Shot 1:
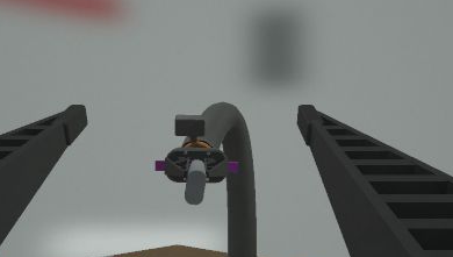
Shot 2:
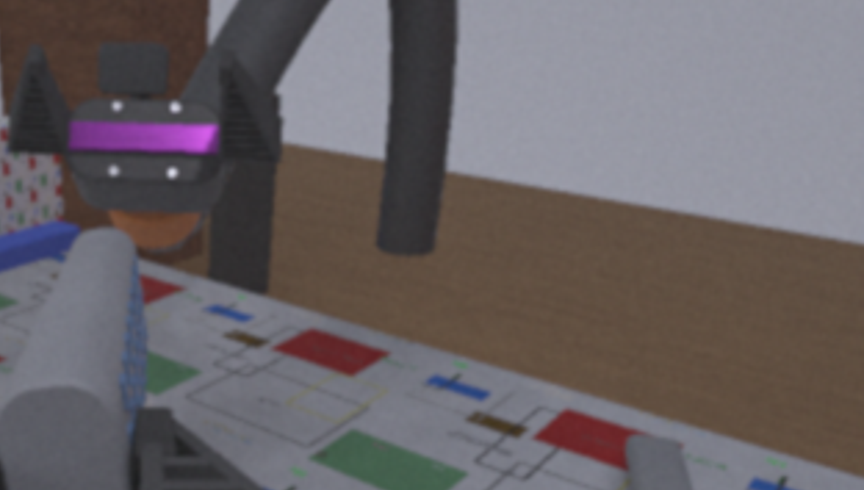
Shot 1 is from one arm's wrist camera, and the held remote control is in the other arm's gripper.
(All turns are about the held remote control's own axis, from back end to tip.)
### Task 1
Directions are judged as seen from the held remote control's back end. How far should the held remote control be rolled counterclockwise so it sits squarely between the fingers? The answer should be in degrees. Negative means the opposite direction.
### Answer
-7
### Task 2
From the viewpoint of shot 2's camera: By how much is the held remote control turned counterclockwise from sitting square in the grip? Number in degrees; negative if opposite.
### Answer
+7
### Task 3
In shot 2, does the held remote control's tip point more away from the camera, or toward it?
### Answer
away
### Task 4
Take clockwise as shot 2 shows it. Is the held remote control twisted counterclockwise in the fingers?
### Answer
yes
